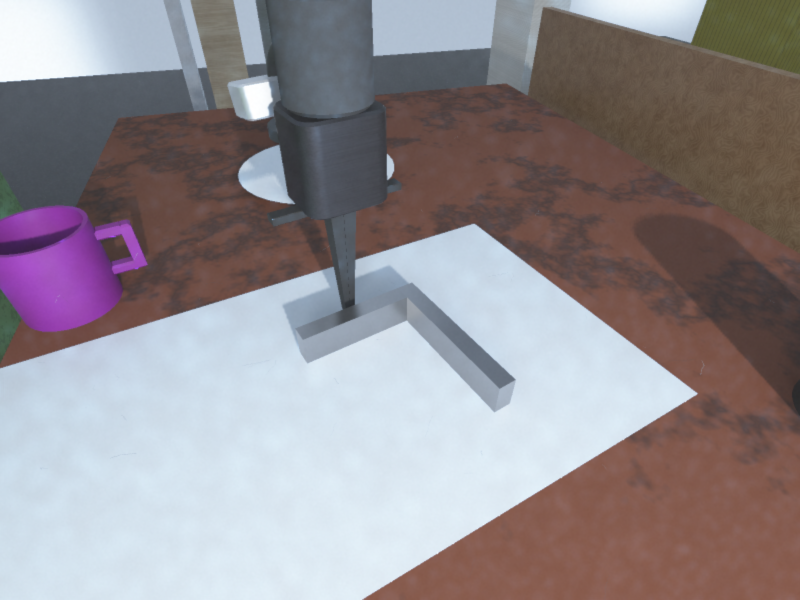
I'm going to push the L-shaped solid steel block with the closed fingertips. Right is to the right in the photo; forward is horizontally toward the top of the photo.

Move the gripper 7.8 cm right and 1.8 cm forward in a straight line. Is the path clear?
No
